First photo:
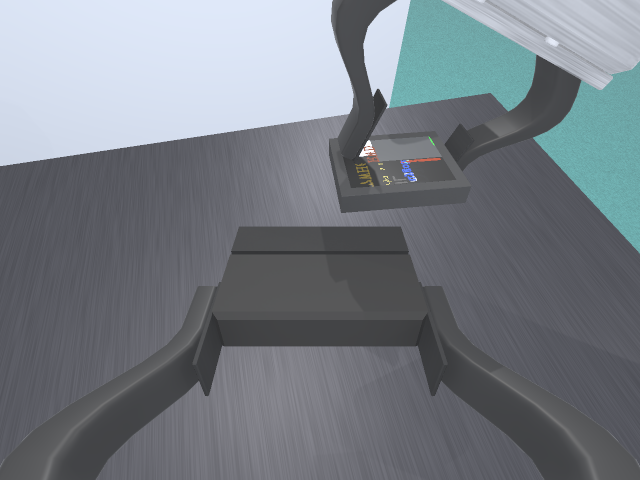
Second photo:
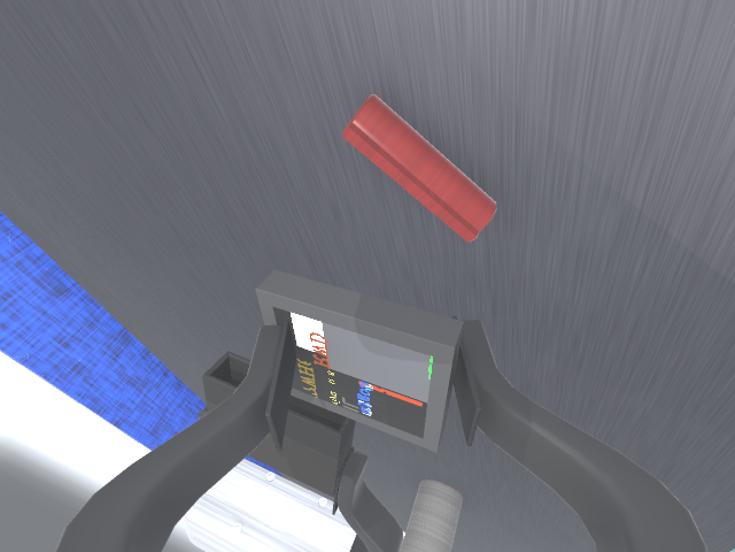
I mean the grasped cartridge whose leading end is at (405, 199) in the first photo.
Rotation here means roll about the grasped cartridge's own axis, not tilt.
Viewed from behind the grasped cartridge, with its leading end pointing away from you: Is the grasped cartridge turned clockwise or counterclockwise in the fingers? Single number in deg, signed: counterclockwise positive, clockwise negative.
-24.6
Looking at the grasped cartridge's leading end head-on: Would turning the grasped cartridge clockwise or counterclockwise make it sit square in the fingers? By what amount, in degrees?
24.6° clockwise
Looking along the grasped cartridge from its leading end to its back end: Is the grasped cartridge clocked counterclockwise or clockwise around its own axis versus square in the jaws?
Counterclockwise
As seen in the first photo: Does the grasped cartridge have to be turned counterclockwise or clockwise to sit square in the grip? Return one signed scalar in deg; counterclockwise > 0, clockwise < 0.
-24.6
